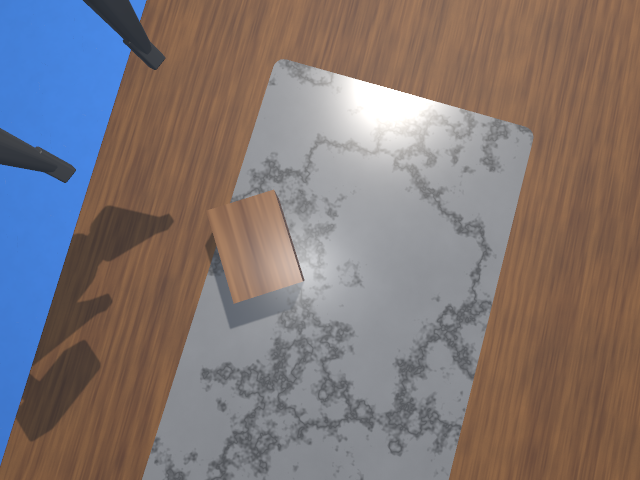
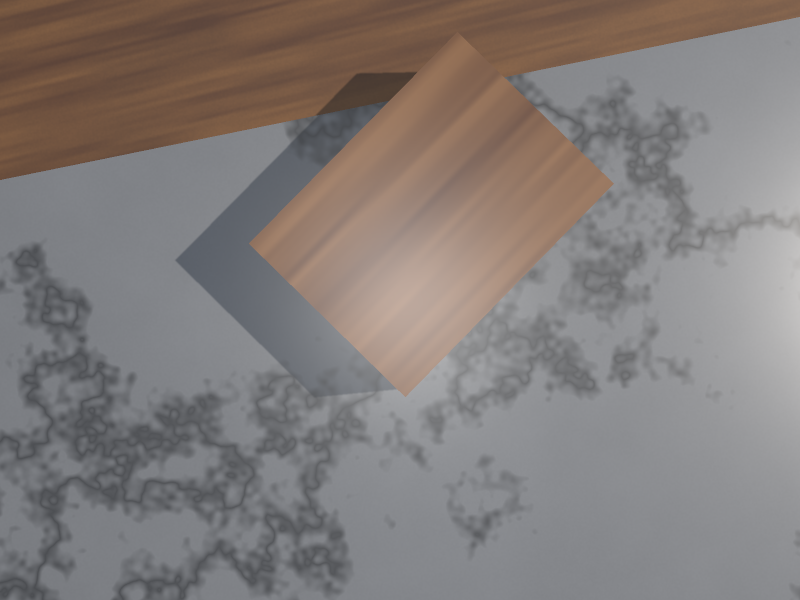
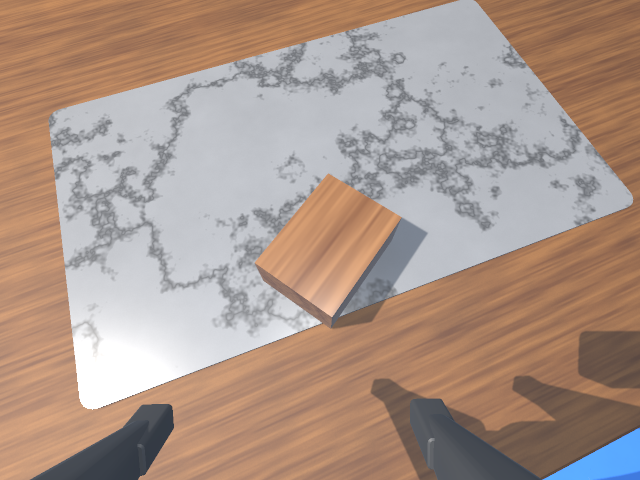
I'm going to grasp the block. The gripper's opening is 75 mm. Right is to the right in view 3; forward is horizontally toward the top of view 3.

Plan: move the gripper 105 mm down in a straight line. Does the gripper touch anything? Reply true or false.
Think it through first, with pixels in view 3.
Path of the gripper's tip: [291, 414] to [305, 407]
Height above the table: 128 mm to 22 mm
Nothing is in the way.
Answer: false
